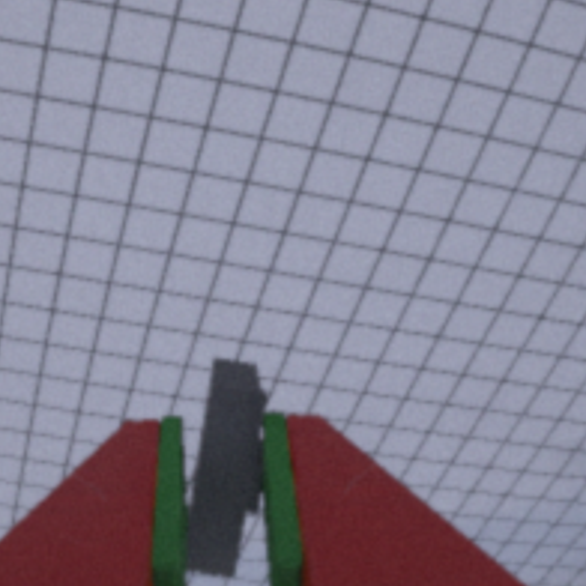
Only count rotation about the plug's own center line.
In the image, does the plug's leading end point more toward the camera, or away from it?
Away
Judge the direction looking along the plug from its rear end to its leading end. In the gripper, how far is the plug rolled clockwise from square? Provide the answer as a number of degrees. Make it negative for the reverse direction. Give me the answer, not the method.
+11
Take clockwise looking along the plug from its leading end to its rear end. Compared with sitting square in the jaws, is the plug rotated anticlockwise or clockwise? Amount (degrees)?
Anticlockwise, 11 degrees
